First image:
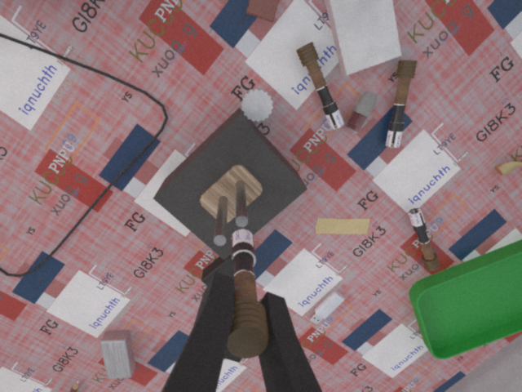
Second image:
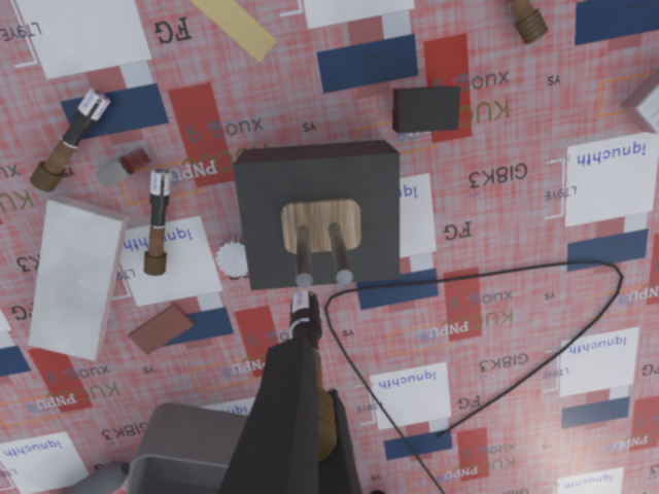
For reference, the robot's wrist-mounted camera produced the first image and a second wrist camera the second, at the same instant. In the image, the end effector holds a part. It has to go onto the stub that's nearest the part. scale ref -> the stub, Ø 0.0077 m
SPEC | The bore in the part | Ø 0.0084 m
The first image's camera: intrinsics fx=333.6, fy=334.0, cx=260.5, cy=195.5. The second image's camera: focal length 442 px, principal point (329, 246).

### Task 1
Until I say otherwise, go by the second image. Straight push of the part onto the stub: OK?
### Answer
Yes. It's lined up and straight, so guide it straight on.
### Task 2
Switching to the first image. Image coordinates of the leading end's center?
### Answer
(242, 238)
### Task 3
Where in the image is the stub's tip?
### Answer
(241, 221)
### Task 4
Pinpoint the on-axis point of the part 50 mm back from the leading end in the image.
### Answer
(245, 296)
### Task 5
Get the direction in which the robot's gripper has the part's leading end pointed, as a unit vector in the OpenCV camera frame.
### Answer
[-0.07, -0.36, 0.93]
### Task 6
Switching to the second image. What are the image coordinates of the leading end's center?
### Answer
(305, 303)
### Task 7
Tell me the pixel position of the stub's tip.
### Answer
(304, 280)
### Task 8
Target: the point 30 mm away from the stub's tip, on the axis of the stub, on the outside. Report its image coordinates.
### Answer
(304, 313)
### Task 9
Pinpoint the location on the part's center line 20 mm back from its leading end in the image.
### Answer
(305, 329)
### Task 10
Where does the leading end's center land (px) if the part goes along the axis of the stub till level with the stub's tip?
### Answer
(304, 280)
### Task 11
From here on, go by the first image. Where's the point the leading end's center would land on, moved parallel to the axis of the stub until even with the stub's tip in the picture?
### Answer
(241, 221)
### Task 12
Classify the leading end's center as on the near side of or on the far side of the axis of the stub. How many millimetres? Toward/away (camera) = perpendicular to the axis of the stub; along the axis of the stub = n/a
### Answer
Far side, 0.3 mm
